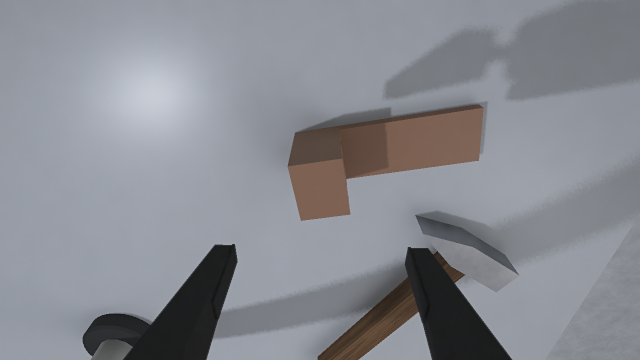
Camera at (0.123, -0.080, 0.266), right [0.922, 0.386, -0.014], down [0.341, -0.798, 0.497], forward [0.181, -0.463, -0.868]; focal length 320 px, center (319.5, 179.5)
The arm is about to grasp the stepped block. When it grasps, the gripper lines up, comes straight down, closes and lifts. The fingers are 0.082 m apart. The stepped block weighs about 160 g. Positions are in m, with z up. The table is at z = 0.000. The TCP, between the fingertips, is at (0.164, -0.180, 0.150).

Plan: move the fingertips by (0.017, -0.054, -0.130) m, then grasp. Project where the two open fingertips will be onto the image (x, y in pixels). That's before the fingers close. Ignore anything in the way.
(272, 201) and (361, 202)

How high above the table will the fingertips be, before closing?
0.019 m

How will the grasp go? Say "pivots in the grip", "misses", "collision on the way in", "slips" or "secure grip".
misses

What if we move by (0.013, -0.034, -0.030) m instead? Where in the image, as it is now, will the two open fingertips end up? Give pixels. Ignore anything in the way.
(253, 262) and (385, 264)

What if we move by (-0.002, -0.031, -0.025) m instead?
(230, 257) and (367, 260)
